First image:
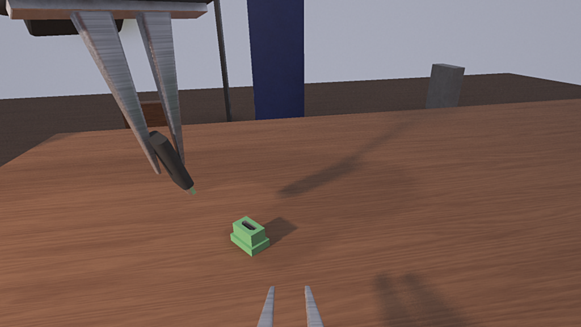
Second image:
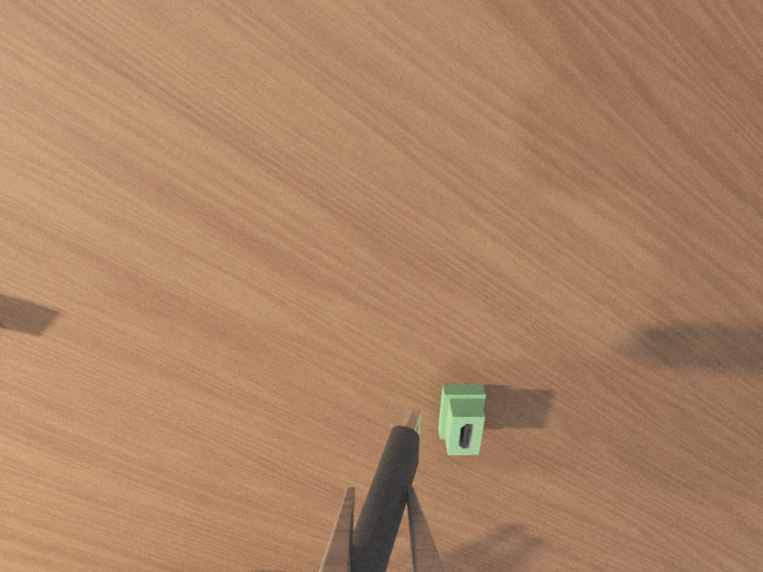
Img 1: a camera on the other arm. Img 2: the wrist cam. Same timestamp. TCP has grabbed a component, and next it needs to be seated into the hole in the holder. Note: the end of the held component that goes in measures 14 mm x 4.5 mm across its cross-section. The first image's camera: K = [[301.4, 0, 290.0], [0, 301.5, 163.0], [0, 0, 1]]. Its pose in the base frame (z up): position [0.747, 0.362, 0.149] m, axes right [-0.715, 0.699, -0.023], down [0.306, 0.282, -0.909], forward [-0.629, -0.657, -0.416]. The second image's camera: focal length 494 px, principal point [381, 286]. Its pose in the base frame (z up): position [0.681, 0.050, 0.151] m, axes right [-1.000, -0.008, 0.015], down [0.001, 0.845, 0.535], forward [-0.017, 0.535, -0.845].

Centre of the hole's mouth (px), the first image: [248, 225]
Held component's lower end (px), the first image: [188, 190]
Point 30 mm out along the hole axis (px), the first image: [244, 189]
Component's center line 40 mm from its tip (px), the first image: [163, 149]
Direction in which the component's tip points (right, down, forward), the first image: [0.18, 0.72, 0.67]
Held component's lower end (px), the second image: [413, 422]
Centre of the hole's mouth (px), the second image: [465, 436]
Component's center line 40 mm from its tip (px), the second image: [372, 546]
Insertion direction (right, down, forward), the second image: [-0.01, -0.53, 0.84]
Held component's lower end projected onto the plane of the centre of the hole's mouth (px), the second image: [408, 368]
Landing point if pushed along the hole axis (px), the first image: [194, 219]
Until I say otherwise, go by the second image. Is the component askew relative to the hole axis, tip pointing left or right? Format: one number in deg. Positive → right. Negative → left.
20.1
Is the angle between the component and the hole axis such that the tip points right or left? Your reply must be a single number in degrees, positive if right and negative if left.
20.1
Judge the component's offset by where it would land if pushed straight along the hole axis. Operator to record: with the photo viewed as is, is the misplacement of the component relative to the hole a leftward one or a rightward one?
Leftward
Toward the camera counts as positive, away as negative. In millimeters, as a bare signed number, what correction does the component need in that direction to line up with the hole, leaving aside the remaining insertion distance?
-40
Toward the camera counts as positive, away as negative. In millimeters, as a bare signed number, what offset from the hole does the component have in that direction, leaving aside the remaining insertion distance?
40
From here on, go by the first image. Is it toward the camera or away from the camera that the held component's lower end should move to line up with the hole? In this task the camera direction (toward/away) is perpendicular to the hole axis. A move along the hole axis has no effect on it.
Toward
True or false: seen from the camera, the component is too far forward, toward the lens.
False
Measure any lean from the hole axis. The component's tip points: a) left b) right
b
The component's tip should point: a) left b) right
a
